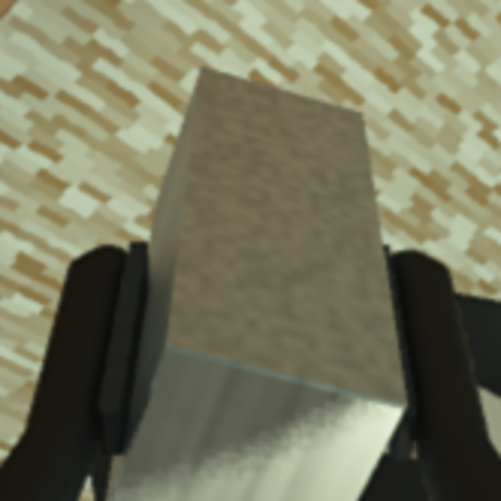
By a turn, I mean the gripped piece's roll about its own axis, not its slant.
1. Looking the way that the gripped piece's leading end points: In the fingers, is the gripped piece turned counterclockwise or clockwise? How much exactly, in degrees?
Clockwise, 17°

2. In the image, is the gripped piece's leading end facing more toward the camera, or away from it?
Away
